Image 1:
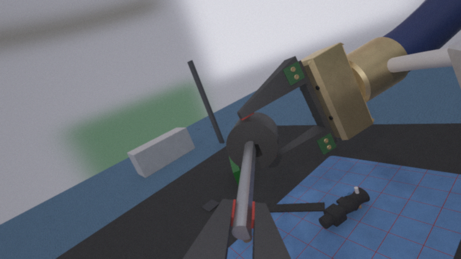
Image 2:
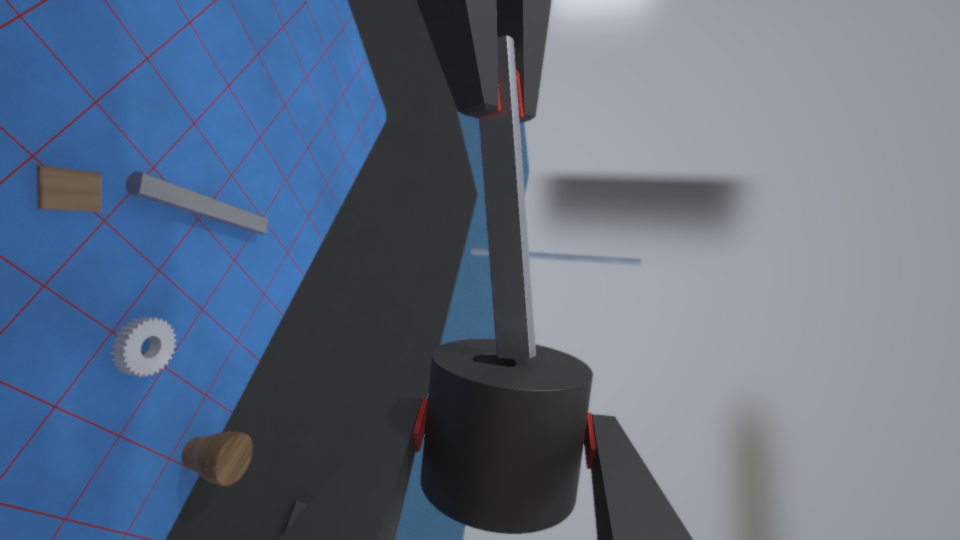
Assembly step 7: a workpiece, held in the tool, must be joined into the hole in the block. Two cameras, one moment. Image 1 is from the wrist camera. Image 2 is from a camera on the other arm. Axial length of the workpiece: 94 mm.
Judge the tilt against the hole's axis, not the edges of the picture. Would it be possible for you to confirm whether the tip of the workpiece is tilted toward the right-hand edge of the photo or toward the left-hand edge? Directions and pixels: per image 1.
It is tilted toward the left-hand edge.
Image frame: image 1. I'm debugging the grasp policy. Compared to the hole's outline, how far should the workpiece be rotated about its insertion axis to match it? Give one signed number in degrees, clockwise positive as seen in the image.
-9°
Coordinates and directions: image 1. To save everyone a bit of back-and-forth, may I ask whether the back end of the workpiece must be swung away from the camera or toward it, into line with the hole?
Toward
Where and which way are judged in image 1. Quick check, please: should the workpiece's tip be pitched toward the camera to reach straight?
No
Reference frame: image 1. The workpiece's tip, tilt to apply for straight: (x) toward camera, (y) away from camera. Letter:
y
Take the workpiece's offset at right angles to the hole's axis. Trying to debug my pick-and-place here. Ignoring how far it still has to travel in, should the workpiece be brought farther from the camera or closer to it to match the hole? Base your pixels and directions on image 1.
Farther
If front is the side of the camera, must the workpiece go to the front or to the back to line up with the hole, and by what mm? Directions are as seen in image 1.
To the back, 3.6 mm.
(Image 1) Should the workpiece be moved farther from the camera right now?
Yes
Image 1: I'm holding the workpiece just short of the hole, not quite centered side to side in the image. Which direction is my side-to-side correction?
Rightward.
